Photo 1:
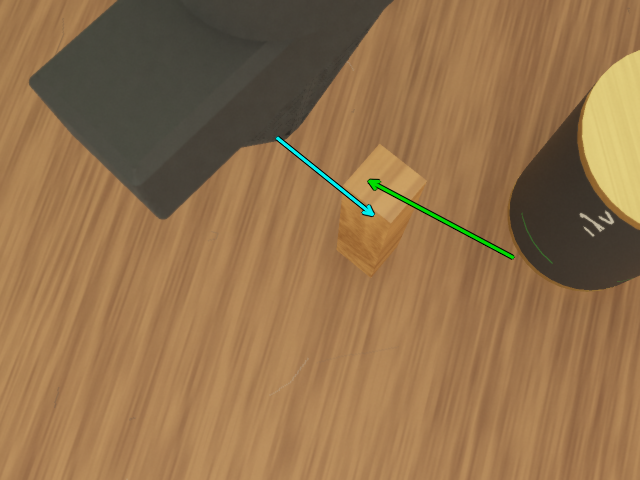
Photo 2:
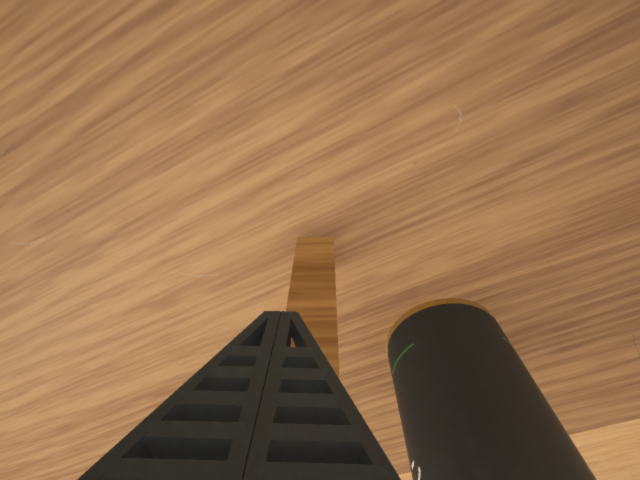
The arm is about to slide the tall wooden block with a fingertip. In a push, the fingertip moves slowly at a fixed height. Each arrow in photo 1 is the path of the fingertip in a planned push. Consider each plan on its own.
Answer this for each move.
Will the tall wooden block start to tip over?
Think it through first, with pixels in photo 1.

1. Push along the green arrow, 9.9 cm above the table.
Center of mass: (374, 220)
Path: (512, 257) to (369, 181)
The push is 9.9 cm up, and the edge of the base is 1.2 cm past the center of mass.
Tipping takes table friction over about 0.1, and most tables have more.
Answer: Yes

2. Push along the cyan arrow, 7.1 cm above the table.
Center of mass: (374, 220)
Path: (277, 138) to (372, 214)
The push is 7.1 cm up, and the edge of the base is 1.1 cm past the center of mass.
Tipping takes table friction over about 0.2, and most tables have more.
Answer: Yes
